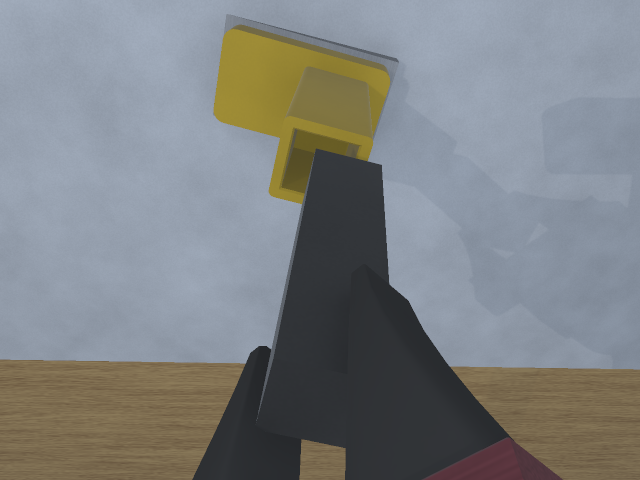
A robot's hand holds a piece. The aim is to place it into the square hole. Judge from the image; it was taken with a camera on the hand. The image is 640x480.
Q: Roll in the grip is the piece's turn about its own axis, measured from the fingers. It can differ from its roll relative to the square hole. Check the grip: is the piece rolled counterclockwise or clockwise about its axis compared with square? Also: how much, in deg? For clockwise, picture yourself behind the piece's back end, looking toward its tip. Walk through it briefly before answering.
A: Across its tip, its midline runs from [308, 177] to [371, 193]
Square in the fingers, that would run from [316, 164] to [363, 206]
So it's rolled about 30° counterclockwise
Final answer: 30° counterclockwise
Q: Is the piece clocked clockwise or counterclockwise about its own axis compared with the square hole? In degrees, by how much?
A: 1° counterclockwise
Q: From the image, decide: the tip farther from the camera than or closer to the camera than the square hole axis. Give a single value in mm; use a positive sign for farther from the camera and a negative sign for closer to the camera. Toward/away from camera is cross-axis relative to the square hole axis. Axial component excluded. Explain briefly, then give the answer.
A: Tip at [340, 185], square hole at [319, 168]
Gap along the axis ≈ 6.1 mm
Pushed straight in, it lands at [340, 177]
Its miss has a component of 7.1 px farther from the camera
Scale that way ≈ 2.71 px/mm
Offset = 7.1 / 2.71 = 2.6 mm
Final answer: 2.6
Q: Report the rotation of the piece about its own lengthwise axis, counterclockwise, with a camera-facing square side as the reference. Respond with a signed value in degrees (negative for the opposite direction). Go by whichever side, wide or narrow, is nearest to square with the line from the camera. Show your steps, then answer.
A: Across its tip, its midline runs from [308, 177] to [371, 193]
Square to the camera, that would run from [307, 182] to [373, 188]
So it's rolled about 10° clockwise
Final answer: -10
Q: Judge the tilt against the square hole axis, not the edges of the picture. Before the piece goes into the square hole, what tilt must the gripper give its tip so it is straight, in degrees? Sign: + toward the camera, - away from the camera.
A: -3°
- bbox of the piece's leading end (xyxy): [301, 148, 381, 219]
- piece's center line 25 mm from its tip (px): [336, 227]
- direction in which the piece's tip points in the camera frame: [0.08, -0.57, 0.82]
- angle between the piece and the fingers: 3°
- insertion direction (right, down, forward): [0.06, -0.53, 0.85]
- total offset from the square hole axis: 8.2 mm
